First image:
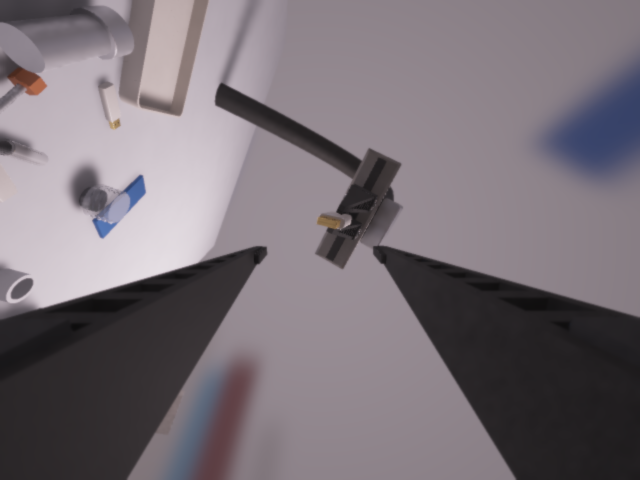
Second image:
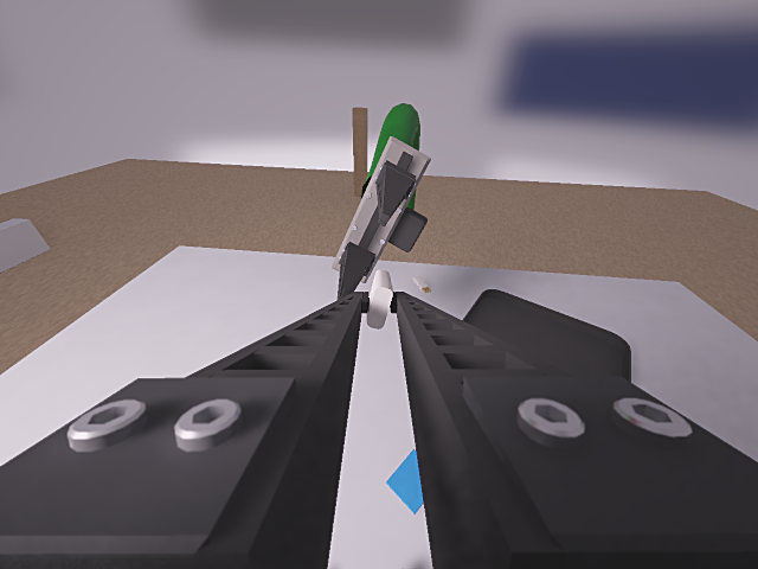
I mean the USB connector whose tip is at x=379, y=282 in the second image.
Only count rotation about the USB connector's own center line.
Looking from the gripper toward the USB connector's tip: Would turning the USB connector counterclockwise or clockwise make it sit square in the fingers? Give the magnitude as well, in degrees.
15.0° counterclockwise
